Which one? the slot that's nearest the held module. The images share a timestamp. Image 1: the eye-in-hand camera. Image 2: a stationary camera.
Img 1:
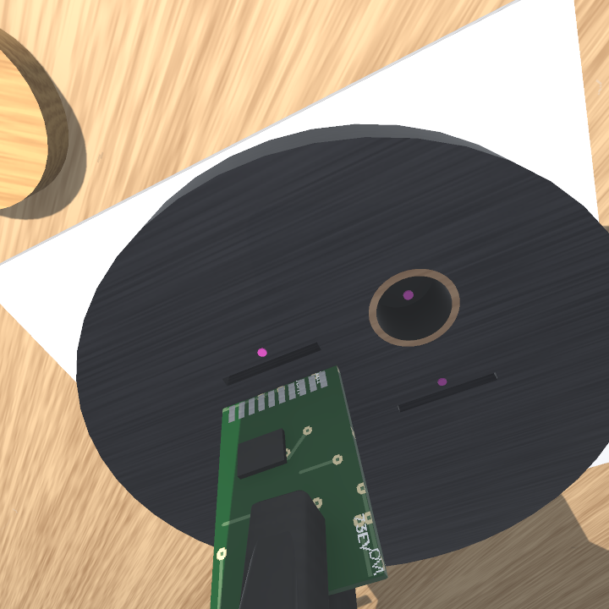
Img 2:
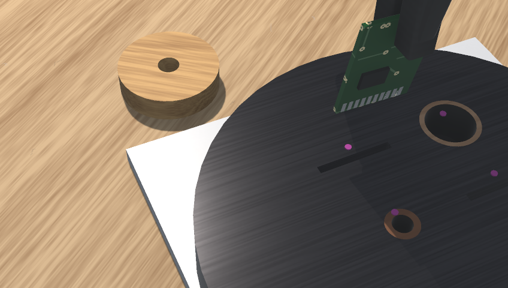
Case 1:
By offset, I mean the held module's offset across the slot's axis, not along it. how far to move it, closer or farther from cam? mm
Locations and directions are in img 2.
closer, 7.4 mm

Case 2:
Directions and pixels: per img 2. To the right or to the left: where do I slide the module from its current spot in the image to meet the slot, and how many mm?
To the left, 1.0 mm

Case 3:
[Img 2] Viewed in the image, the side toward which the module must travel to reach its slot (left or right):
Left

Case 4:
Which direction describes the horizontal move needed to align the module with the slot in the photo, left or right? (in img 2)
Left

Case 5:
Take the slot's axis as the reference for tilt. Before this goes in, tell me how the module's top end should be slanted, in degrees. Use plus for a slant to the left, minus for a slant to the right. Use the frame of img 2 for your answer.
+6°

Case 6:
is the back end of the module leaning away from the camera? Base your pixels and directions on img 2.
no

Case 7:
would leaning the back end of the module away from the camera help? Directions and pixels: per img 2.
yes

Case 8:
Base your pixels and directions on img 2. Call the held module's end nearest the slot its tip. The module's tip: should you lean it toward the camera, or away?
toward
